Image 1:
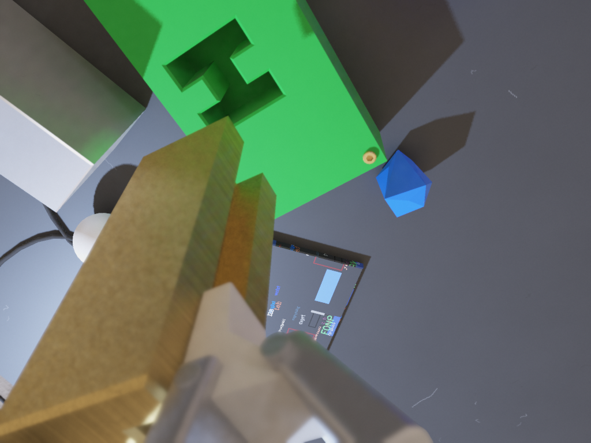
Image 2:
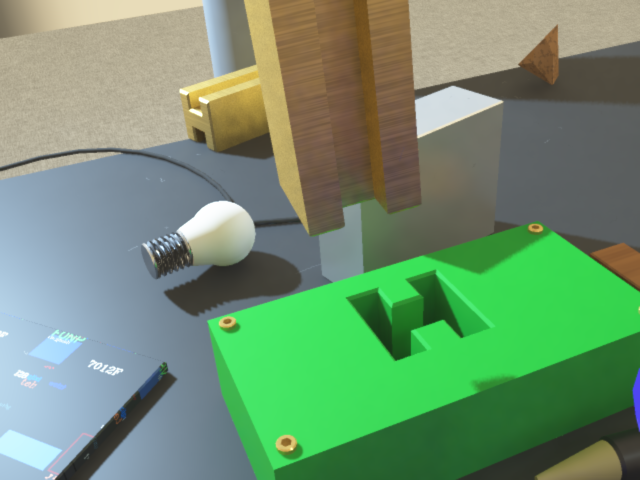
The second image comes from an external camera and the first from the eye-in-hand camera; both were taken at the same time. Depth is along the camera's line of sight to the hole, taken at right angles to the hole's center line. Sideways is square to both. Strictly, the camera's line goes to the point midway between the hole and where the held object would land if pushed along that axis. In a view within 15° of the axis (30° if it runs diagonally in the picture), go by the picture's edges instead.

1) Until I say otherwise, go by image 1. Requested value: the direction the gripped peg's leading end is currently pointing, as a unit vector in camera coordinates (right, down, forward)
[0.01, -0.57, 0.82]
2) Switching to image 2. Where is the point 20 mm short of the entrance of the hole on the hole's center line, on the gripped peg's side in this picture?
(417, 259)
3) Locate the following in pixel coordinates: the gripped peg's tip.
(347, 197)
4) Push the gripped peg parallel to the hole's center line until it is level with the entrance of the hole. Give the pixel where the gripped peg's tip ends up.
(353, 311)
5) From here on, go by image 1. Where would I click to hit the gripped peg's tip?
(211, 174)
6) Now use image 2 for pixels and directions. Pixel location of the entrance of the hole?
(417, 311)
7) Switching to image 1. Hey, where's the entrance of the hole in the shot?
(224, 80)
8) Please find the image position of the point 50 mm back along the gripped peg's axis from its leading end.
(183, 270)
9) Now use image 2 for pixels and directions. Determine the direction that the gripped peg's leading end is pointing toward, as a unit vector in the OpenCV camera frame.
[0.14, 0.82, 0.55]
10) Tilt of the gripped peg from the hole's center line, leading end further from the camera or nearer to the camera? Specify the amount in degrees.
Further, 2°
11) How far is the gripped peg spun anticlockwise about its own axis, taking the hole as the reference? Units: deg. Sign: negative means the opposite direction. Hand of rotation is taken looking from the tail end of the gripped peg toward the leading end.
-5
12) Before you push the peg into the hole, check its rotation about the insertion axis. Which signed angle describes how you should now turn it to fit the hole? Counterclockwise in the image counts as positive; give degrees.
+5°
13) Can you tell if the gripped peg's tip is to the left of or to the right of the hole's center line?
Left
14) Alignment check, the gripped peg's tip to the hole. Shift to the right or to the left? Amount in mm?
Right, 20.4 mm
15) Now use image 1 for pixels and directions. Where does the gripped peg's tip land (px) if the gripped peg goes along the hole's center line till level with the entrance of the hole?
(231, 130)
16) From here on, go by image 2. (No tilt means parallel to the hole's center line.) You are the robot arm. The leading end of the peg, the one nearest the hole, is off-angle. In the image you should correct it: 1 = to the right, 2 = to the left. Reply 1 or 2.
2
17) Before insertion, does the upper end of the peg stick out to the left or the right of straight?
left
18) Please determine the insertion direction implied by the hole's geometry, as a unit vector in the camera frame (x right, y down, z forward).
[0.07, 0.84, 0.53]
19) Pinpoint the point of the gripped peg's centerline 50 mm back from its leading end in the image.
(324, 26)
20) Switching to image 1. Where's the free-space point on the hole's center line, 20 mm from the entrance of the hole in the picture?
(215, 95)
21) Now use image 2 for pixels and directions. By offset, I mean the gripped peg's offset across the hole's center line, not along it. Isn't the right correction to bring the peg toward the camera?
Yes
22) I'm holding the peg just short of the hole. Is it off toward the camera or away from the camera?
It's off away from the camera.
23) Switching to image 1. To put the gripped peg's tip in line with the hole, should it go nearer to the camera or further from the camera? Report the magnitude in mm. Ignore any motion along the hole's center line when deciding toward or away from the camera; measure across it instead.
Nearer, 17.1 mm
